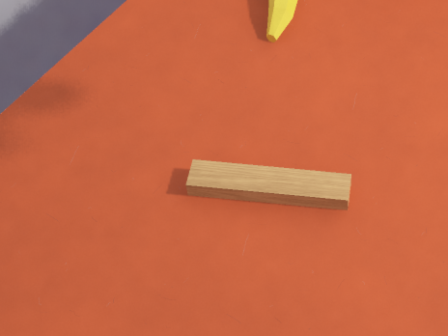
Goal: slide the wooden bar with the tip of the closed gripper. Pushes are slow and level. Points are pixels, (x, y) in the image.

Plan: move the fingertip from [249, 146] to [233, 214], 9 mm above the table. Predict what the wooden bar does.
It slides, and turns counterclockwise by about 45° (seen from above).
